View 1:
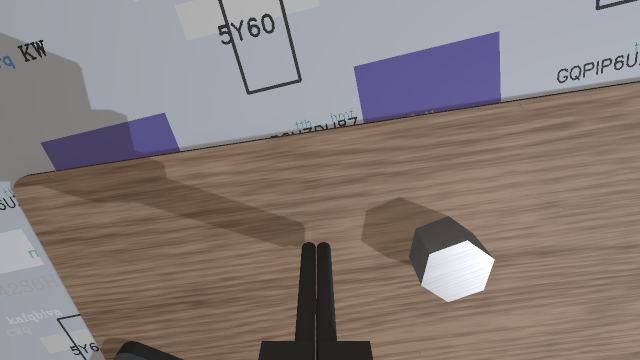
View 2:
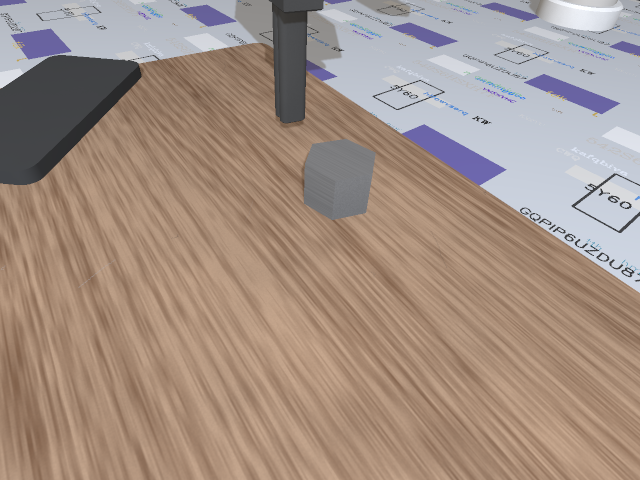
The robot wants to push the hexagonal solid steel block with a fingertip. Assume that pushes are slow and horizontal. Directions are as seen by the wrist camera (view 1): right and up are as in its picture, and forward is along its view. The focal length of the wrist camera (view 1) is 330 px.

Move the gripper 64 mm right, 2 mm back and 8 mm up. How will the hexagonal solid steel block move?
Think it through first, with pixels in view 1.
The push goes from (316, 254) to (434, 241).
In view 1, it goes mostly right.
The center of mass is at (448, 258).
The push's line passes above the center of mass.
Pushing right, above the center of mass, turns it clockwise.
Answer: It slides, and turns clockwise by about 15° (seen from above).

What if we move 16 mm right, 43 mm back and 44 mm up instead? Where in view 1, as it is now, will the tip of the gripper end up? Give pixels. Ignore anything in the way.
(353, 171)
